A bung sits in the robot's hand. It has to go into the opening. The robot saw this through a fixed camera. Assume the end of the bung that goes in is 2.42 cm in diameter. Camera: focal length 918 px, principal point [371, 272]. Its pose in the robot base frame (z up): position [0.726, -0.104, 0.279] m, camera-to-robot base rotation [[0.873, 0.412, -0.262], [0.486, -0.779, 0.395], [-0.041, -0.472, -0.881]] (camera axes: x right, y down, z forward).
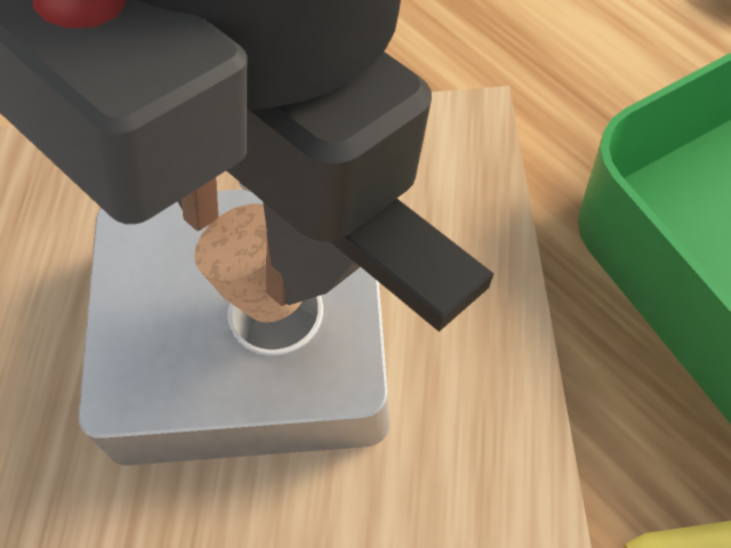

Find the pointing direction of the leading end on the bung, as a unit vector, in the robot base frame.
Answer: [0.33, -0.02, -0.95]

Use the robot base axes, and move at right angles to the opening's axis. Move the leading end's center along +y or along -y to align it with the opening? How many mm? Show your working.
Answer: Move right ≈ -1.3 mm, along [0.68, 0.73, 0.00]
Move farther from the camera ≈ 0.6 mm, along [-0.73, 0.68, 0.00]
y: -1.3 × 0.73 + 0.6 × 0.68 = -0.5 mm
Final answer: -y, 0.5 mm

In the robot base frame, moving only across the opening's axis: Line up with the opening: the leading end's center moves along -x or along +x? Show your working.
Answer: Move right ≈ -1.3 mm, along [0.68, 0.73, 0.00]
Move farther from the camera ≈ 0.6 mm, along [-0.73, 0.68, 0.00]
x: -1.3 × 0.68 + 0.6 × -0.73 = -1.3 mm
Final answer: -x

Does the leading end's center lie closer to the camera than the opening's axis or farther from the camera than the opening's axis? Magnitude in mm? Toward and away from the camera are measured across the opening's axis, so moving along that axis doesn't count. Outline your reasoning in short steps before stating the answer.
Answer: Leading end at [275, 295], opening at [275, 309]
Gap along the axis ≈ 9.8 mm
Pushed straight in, it lands at [280, 310]
Its miss has a component of 1.7 px closer to the camera
Scale that way ≈ 3.07 px/mm
Offset = 1.7 / 3.07 = 0.6 mm
Final answer: closer, 0.6 mm

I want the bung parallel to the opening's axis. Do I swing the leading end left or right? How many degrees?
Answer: left, 12 degrees

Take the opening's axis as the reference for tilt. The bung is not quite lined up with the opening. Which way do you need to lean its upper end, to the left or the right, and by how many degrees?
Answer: To the right, 12°

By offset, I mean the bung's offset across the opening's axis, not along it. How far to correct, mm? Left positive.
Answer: 1.3 mm

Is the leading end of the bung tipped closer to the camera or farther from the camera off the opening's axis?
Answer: closer

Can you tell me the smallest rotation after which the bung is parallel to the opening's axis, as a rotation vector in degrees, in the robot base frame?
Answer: [1, 19, 0]
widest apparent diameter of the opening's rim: 87 px
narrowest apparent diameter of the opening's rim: 77 px
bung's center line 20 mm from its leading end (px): [246, 251]
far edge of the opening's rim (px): [264, 273]
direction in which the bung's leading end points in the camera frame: [0.31, 0.60, 0.74]
